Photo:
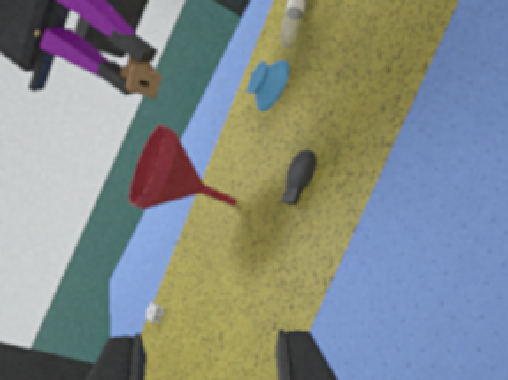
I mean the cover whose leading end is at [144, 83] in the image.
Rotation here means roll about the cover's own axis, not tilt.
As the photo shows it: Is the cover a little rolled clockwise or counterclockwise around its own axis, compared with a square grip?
Counterclockwise
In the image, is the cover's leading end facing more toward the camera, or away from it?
Toward
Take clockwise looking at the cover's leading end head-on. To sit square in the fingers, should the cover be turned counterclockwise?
No
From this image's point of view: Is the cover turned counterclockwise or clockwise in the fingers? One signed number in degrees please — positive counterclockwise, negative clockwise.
8.0
